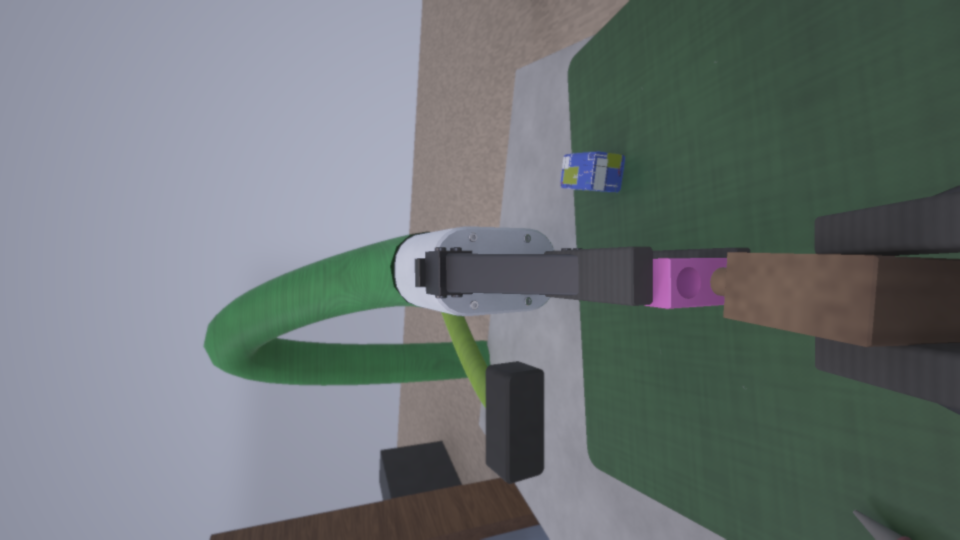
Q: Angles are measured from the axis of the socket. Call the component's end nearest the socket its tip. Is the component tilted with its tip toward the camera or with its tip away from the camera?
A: It's tilted 6° with its tip away from the camera.

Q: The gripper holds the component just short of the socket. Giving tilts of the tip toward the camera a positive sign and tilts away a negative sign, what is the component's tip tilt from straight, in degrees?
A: -6°

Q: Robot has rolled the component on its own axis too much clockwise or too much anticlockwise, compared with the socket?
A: clockwise

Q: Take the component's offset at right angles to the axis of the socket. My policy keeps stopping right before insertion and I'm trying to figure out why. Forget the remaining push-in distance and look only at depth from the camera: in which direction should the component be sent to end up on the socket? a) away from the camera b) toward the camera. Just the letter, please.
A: b

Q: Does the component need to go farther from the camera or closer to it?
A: Closer to the camera, by 5 mm.

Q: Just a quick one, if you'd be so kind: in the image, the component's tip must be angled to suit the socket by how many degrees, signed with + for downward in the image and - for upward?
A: +3°
